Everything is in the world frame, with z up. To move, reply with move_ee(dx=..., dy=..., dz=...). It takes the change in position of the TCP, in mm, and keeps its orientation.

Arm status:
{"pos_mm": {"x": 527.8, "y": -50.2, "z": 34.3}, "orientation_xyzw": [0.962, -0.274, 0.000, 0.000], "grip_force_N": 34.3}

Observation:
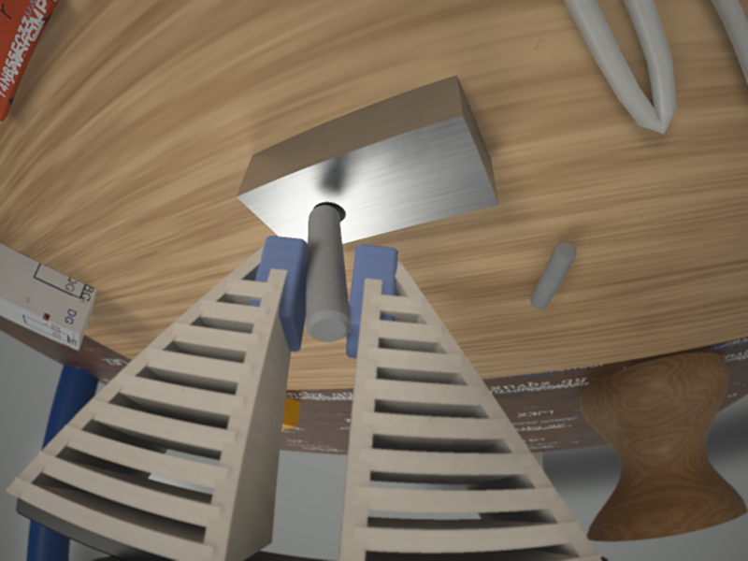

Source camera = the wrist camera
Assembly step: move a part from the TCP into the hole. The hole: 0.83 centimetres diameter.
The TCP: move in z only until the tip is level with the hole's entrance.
move_ee(dx=0.0, dy=0.0, dz=-3.5)
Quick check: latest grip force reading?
34.3 N
